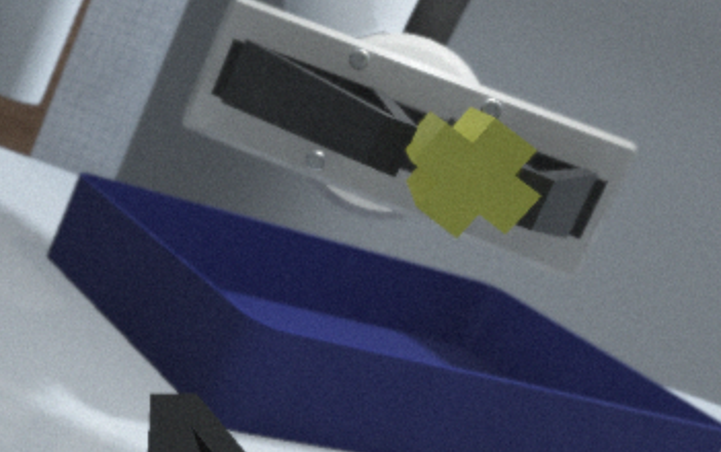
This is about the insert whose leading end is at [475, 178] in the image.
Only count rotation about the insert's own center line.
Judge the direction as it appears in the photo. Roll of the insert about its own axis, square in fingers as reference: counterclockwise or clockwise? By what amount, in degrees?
Clockwise, 17 degrees
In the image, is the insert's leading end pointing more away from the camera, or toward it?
Toward
